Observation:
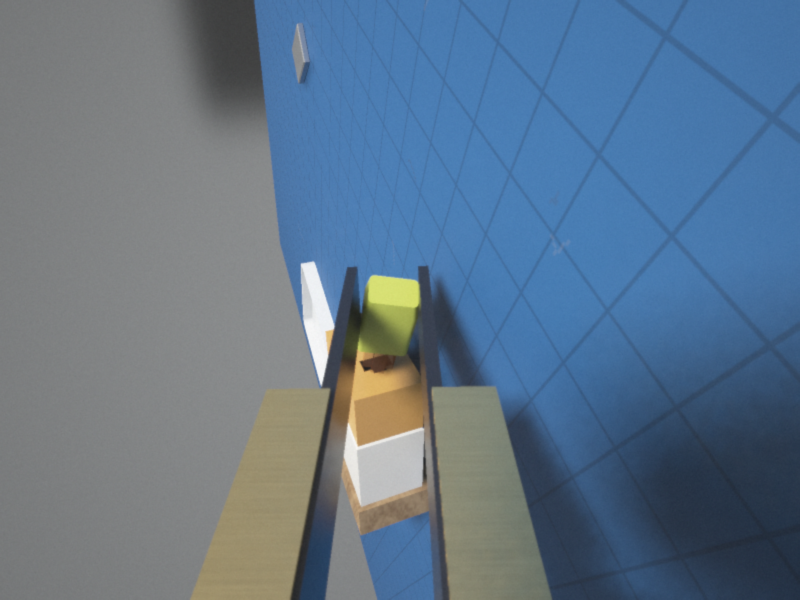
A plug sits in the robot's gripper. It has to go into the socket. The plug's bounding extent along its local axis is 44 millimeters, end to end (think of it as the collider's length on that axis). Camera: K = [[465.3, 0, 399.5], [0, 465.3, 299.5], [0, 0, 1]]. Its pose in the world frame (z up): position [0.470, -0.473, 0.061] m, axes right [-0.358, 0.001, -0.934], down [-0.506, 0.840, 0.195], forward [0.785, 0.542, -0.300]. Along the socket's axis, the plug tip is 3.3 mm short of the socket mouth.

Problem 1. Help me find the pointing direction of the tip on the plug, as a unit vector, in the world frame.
[0.37, 0.93, 0.02]
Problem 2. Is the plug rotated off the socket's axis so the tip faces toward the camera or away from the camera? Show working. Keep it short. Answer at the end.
If it were straight, the plug would be seen about 50° from end-on
It's seen about 30° from end-on
Its back end leans 50 - 30 = 20° toward the camera, so its tip points away from the camera
So: away
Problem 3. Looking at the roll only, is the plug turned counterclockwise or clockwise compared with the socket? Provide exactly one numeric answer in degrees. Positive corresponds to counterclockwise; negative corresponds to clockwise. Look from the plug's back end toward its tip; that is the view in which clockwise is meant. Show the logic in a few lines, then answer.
Across its tip, its midline runs from (362, 359) to (392, 362)
Matched to the socket, that would run from (363, 364) to (391, 357)
So it's rolled about 21° clockwise
So: -21
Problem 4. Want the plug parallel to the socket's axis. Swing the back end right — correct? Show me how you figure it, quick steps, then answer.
Tip at (377, 360)
30 mm back along its center line: (388, 316)
If it were straight, that would be at (375, 294)
The difference has a component of 11.5 px right
At about 2.92 px/mm, that's 11.5 / 2.92 = 3.9 mm
Its back end leans asin(3.9 / 30) = 7° that way, so its tip points left
So: no
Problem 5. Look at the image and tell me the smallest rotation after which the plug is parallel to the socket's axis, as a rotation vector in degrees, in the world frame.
[-1, 0, 22]
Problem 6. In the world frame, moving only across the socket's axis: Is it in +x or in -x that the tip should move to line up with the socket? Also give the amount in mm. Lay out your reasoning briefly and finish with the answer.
Move right ≈ -0.7 mm, along [-0.30, 0.00, -0.96]
Move away from the camera ≈ 2.7 mm, along [0.96, 0.00, -0.30]
x: -0.7 × -0.3 + 2.7 × 0.96 = 2.8 mm
So: +x, 2.8 mm
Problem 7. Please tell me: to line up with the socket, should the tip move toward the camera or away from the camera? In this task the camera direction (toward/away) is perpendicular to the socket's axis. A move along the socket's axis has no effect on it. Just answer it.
away
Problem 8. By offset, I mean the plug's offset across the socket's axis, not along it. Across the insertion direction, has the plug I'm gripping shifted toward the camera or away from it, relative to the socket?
It has shifted toward the camera.
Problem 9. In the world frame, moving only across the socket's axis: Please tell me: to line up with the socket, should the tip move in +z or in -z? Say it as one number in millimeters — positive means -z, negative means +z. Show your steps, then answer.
Move right ≈ -0.7 mm, along [-0.30, 0.00, -0.96]
Move away from the camera ≈ 2.7 mm, along [0.96, 0.00, -0.30]
z: -0.7 × -0.96 + 2.7 × -0.3 = -0.1 mm
So: 0.1
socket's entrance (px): (376, 362)
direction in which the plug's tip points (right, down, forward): [-0.15, 0.60, 0.79]
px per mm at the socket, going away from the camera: 1.7
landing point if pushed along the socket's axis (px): (378, 367)
